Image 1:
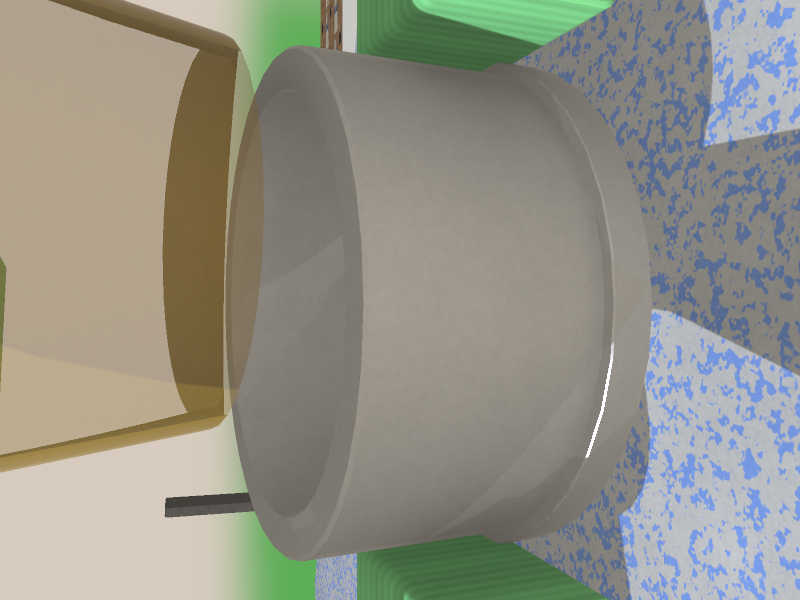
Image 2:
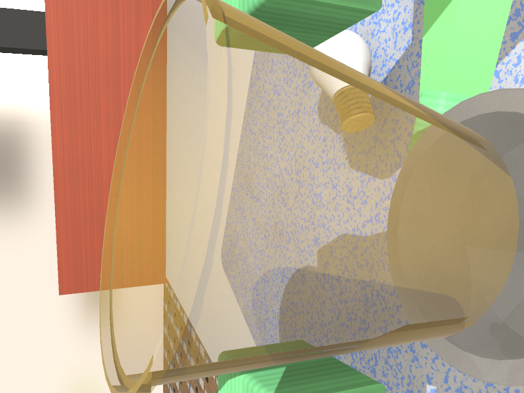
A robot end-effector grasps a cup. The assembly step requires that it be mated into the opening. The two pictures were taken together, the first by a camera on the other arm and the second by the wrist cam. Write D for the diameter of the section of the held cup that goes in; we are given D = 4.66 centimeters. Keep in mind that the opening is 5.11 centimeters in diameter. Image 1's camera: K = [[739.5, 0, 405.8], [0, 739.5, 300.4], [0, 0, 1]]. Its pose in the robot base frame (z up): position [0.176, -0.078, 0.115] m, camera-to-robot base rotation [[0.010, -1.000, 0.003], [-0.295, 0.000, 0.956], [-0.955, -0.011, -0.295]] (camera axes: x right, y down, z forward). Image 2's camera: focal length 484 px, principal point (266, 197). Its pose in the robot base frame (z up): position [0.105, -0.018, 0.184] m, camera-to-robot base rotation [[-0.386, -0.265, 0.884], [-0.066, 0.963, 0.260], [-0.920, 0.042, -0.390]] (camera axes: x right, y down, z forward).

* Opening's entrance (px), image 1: (273, 303)
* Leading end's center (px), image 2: (422, 228)
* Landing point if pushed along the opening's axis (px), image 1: (268, 237)
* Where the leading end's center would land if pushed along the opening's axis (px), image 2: (448, 230)
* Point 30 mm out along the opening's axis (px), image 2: (364, 223)
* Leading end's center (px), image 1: (205, 234)
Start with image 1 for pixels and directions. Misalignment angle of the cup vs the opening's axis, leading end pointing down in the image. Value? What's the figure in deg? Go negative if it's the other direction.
1
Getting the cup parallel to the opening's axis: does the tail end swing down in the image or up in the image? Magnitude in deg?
1° down
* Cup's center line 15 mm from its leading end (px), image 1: (69, 227)
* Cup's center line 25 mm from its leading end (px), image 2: (327, 213)
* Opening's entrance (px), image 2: (480, 232)
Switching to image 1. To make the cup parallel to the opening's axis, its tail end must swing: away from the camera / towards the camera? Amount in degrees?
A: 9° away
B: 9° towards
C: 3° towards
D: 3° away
D
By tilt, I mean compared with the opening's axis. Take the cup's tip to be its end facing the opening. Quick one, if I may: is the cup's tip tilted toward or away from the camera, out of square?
Away
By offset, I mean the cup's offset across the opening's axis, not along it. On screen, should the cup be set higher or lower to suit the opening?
lower
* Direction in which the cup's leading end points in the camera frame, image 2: [0.89, 0.15, 0.43]
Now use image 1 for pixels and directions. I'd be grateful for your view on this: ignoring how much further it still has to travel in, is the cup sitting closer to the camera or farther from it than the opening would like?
farther
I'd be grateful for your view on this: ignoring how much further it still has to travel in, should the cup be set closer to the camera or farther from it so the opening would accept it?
closer
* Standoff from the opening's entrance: 8 mm
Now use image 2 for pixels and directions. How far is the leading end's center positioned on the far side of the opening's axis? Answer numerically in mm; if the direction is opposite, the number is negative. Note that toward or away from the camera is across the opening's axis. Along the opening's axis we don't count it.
9
